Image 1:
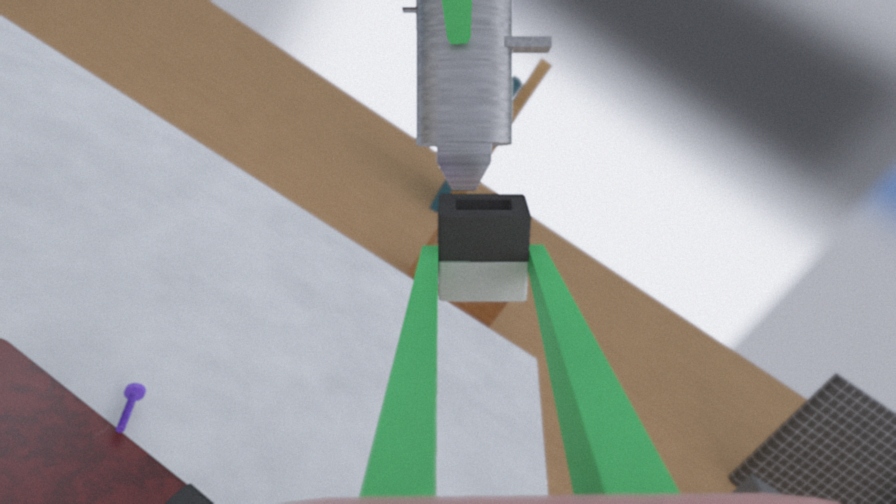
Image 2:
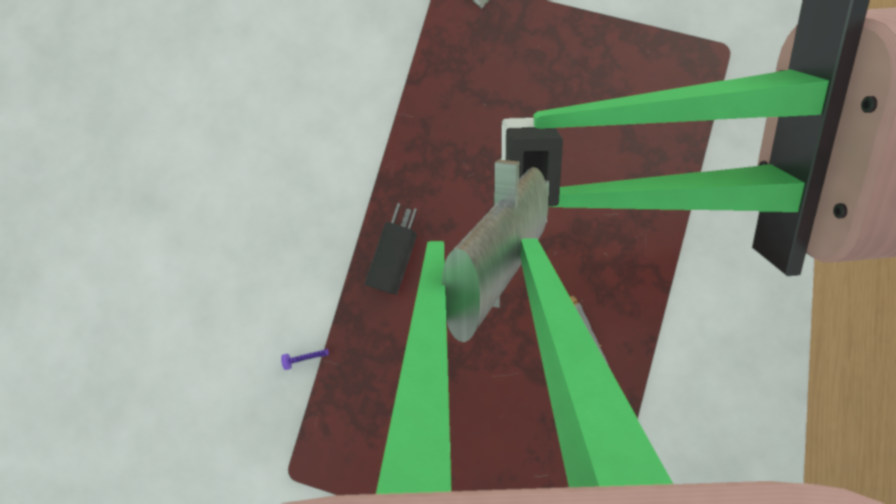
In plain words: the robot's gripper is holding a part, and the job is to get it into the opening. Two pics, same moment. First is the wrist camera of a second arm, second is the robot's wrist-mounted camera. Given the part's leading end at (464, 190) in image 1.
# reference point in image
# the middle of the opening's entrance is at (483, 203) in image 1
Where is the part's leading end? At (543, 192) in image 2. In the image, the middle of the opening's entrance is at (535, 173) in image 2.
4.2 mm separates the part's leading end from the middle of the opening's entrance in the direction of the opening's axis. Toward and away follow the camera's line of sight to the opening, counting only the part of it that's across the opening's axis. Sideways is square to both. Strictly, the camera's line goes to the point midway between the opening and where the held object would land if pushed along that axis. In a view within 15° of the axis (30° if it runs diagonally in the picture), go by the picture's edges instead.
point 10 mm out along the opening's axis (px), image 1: (484, 165)
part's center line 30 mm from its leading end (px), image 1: (464, 68)
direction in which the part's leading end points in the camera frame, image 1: [0.00, 1.00, 0.01]
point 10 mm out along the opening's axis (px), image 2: (540, 184)
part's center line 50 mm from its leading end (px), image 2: (486, 264)
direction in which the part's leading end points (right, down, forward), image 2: [0.40, -0.43, 0.81]
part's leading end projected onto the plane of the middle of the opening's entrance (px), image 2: (540, 187)
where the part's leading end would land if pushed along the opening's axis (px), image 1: (464, 206)
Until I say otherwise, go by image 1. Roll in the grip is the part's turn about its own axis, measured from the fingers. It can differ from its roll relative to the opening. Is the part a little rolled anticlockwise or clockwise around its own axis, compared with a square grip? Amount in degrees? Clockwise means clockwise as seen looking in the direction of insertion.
0°
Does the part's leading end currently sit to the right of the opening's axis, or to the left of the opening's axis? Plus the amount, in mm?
left, 4.8 mm
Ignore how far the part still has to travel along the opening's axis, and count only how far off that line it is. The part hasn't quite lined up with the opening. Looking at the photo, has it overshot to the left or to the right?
It has overshot to the left.
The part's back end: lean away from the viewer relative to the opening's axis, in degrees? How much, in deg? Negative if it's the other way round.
25
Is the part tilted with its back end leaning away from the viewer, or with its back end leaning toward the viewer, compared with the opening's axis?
away
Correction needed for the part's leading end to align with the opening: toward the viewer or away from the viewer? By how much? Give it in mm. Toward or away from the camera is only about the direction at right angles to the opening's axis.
away, 2.1 mm
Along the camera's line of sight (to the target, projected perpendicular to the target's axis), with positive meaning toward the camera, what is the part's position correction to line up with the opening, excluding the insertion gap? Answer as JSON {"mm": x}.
{"mm": -2.1}
